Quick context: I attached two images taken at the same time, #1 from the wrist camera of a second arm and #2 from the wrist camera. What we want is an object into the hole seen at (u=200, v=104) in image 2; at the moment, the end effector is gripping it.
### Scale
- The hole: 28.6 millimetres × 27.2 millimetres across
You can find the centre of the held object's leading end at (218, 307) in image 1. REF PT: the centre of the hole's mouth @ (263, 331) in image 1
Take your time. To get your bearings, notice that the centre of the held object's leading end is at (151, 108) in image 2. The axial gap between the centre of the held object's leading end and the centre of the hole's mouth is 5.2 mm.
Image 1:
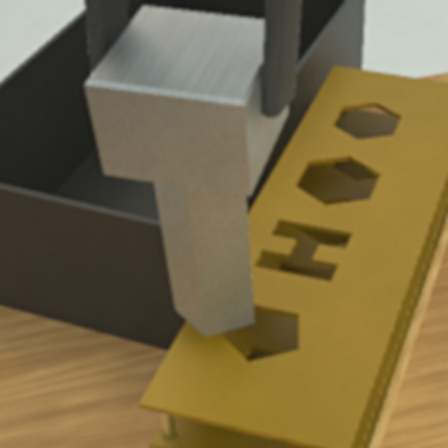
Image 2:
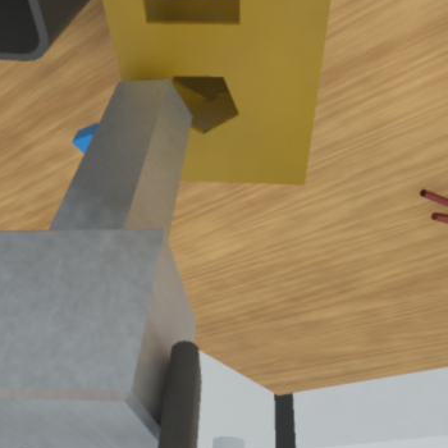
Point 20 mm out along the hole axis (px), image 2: (192, 142)
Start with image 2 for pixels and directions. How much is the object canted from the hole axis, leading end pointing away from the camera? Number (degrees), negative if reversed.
-1
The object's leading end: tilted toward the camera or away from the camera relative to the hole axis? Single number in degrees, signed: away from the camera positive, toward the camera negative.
-1
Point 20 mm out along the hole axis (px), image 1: (260, 286)
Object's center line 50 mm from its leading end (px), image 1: (204, 179)
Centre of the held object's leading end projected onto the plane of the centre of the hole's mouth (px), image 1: (220, 318)
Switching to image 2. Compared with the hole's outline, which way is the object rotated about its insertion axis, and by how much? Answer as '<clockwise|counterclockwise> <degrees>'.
counterclockwise 4
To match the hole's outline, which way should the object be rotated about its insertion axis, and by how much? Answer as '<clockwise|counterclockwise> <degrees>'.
clockwise 4
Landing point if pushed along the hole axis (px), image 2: (154, 99)
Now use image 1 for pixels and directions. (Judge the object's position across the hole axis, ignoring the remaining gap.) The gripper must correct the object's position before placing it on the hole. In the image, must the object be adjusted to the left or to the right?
To the right
